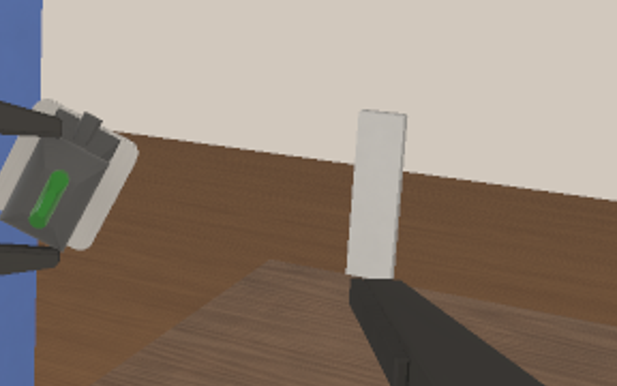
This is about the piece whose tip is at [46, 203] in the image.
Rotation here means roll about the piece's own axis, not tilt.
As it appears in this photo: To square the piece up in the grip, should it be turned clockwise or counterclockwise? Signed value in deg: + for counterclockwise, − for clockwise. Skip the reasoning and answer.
25
